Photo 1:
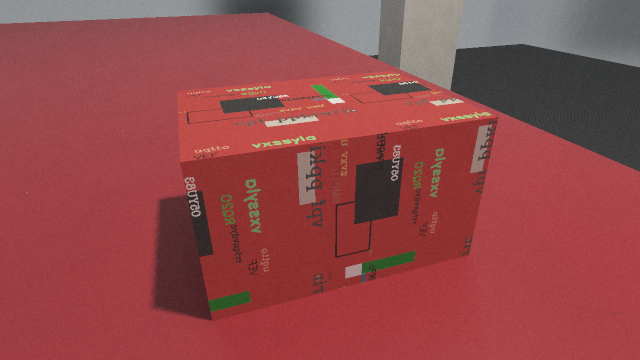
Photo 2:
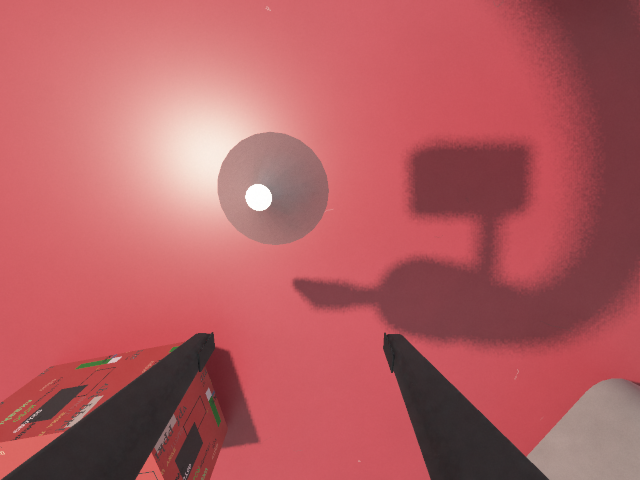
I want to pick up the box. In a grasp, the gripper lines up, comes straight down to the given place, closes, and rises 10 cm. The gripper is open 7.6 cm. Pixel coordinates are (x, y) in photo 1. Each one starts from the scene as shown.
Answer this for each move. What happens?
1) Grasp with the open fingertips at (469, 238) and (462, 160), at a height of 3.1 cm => It slips out as the fingers close.
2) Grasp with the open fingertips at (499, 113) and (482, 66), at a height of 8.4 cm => The fingers miss it, and close on air.
